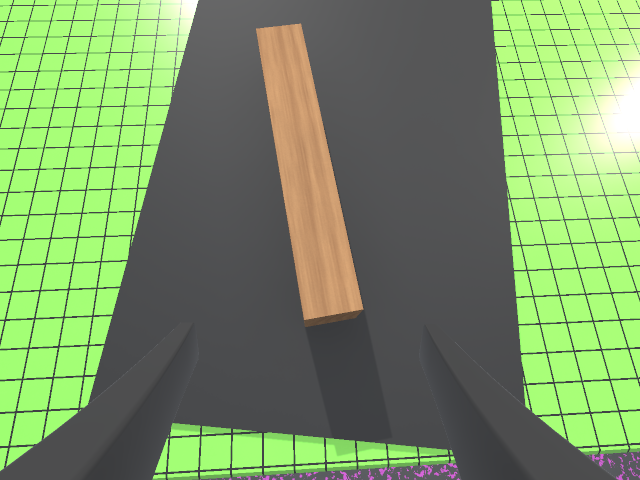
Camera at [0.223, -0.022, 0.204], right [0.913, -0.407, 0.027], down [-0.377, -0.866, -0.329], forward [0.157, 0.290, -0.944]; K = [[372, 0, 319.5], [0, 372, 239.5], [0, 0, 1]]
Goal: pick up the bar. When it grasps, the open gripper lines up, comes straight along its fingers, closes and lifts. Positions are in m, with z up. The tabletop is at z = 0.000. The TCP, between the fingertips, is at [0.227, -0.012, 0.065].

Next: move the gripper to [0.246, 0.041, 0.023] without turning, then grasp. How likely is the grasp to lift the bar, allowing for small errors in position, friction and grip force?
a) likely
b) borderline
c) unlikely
a

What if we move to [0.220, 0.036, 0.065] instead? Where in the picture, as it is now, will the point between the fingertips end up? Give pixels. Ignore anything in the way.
[244, 233]

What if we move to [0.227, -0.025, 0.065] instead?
[324, 374]

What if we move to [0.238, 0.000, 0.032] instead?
[320, 309]

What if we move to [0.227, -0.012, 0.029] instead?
[309, 346]

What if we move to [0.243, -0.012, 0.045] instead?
[345, 327]

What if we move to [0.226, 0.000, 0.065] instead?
[294, 310]
